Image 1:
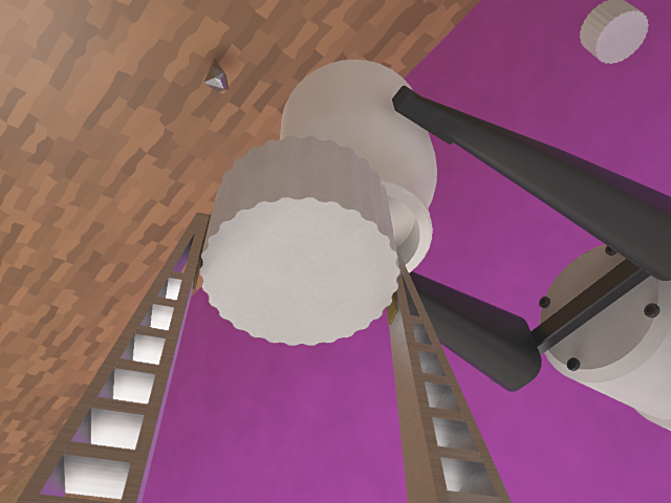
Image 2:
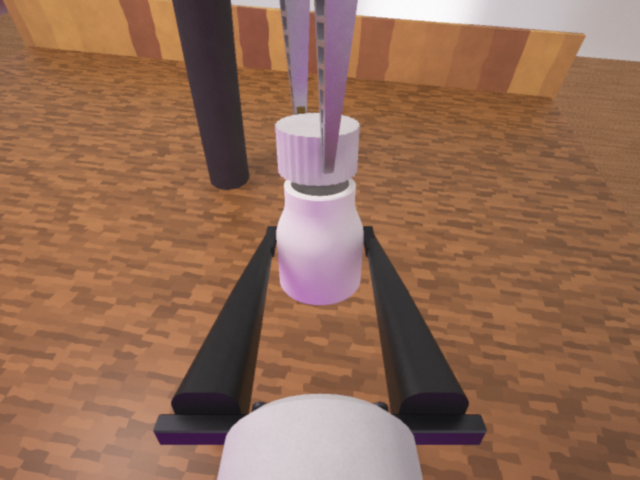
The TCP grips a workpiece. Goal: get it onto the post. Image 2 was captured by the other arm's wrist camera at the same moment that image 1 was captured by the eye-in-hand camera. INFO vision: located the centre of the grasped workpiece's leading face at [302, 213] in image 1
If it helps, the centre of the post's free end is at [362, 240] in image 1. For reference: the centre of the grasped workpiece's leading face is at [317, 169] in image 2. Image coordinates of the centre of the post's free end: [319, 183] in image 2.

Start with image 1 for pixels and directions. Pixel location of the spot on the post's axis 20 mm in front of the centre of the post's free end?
[367, 293]

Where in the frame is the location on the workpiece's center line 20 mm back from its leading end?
[300, 265]

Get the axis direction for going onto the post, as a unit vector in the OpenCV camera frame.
[-0.01, -0.65, 0.76]

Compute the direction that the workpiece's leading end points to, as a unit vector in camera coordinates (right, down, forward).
[-0.01, -0.65, 0.76]

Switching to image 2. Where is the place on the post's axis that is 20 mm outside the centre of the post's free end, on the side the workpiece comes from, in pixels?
[319, 144]

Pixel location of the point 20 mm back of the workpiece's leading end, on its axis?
[317, 132]

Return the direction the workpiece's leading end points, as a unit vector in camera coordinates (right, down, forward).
[0.00, 0.83, 0.55]

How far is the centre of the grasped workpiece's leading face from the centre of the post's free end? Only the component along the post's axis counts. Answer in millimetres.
0 mm

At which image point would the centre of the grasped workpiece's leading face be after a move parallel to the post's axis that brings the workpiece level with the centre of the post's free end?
[317, 169]

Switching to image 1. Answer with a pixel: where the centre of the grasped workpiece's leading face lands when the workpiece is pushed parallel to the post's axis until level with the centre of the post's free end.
[302, 213]

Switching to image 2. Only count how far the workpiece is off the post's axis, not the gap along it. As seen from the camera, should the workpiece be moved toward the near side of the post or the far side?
near

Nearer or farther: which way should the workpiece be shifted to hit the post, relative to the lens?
Nearer

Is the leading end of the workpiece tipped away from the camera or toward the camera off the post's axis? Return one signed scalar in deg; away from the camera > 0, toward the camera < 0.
0

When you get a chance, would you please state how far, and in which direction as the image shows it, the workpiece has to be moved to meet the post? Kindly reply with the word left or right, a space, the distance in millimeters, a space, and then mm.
right 1 mm

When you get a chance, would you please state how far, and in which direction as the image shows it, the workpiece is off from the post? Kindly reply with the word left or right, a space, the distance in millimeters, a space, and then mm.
left 1 mm

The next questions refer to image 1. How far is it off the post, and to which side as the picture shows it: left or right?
15 mm to the left

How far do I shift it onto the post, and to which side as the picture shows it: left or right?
15 mm to the right
